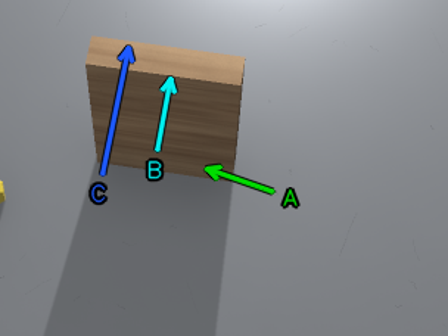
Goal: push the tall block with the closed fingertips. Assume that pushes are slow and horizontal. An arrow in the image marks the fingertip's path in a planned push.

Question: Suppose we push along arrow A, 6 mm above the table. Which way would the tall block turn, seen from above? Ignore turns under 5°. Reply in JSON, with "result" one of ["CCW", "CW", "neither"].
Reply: {"result": "neither"}
